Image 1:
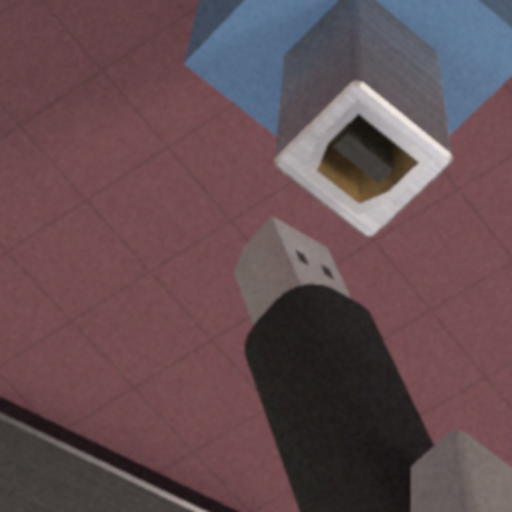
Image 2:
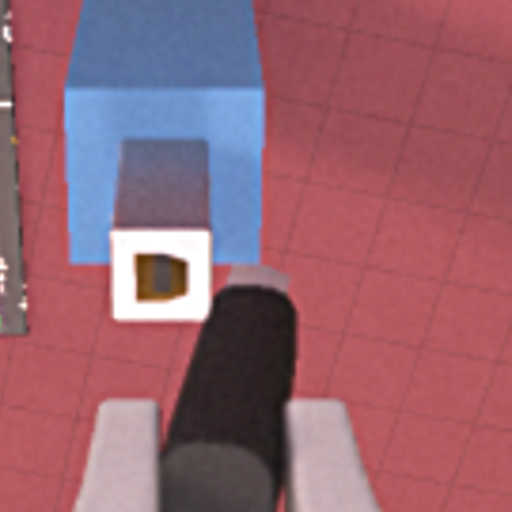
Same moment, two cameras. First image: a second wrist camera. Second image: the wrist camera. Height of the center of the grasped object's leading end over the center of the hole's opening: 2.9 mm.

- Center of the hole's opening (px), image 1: [363, 162]
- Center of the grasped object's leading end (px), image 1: [276, 256]
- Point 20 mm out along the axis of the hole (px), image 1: [366, 279]
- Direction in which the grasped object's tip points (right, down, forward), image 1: [-0.31, -0.39, 0.87]
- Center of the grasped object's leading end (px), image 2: [260, 294]
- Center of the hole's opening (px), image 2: [161, 277]
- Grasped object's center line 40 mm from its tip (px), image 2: [225, 453]
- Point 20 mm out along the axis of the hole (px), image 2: [157, 385]
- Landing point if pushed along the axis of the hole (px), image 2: [259, 280]
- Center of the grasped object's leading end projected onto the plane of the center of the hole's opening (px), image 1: [277, 240]
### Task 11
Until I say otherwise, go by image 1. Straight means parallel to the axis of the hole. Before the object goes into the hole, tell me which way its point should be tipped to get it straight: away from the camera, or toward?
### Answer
Away
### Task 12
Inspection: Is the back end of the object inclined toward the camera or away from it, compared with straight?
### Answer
The back end is inclined 4° away from the camera.
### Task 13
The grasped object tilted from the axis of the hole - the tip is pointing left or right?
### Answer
Left
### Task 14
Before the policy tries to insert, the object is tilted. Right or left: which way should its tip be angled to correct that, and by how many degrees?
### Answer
Right, 17 degrees
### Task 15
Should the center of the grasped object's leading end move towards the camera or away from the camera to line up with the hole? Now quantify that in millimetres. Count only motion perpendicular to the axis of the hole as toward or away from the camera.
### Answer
Towards, 10 mm
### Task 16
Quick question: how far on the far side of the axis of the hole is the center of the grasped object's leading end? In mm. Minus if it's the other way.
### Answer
10
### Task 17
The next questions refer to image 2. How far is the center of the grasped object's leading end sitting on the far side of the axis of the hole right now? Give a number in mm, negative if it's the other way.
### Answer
1
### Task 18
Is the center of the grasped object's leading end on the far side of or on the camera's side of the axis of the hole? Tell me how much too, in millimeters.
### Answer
Far side, 1 mm
